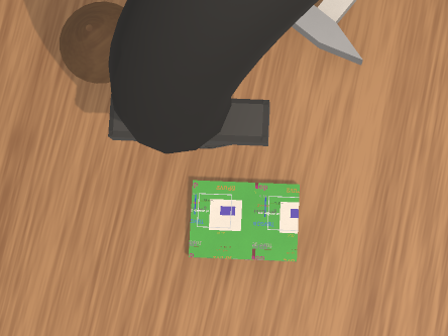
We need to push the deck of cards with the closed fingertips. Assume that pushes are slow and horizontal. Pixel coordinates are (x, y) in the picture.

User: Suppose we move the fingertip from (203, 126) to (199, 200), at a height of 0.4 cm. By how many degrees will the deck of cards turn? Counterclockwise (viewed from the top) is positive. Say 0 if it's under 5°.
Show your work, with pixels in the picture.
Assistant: In the picture, it goes mostly down.
The center of mass is at (244, 221).
The push's line passes left of the center of mass.
Pushing down, left of the center of mass, turns it counterclockwise.
Answer: 17
